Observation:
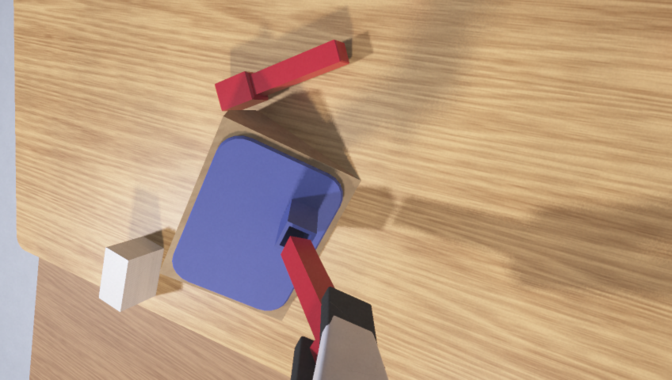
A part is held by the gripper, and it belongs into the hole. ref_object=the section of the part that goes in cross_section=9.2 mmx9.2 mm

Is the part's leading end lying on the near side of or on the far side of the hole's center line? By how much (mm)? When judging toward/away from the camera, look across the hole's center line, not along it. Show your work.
Leading end at (295,246), hole at (295,240)
Gap along the axis ≈ 4.6 mm
Pushed straight in, it lands at (296,240)
Its miss has a component of 0.2 px to the far side
Scale that way ≈ 2.16 px/mm
Offset = 0.2 / 2.16 = 0.1 mm
Answer: Far side, 0.1 mm
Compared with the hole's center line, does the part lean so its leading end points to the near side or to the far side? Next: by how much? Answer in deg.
Near side, 7 degrees
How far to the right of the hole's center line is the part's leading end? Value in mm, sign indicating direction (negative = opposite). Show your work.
Leading end at (295,246), hole at (295,240)
Gap along the axis ≈ 4.6 mm
Pushed straight in, it lands at (296,240)
Its miss has a component of 0.7 px right
Scale that way ≈ 2.49 px/mm
Offset = 0.7 / 2.49 = 0.3 mm
Answer: 0.3
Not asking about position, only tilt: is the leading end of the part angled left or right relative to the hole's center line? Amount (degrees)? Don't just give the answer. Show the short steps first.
Leading end at (295,246)
20 mm back along its center line: (311,281)
If it were straight, that would be at (290,275)
The difference has a component of 21.0 px right
At about 2.8 px/mm, that's 21.0 / 2.8 = 7.5 mm
Its tail end leans asin(7.5 / 20) = 22° that way, so its leading end points left
Answer: Left, 22 degrees
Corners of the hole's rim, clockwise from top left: (289,225), (311,235), (301,254), (279,245)
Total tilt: 23 degrees
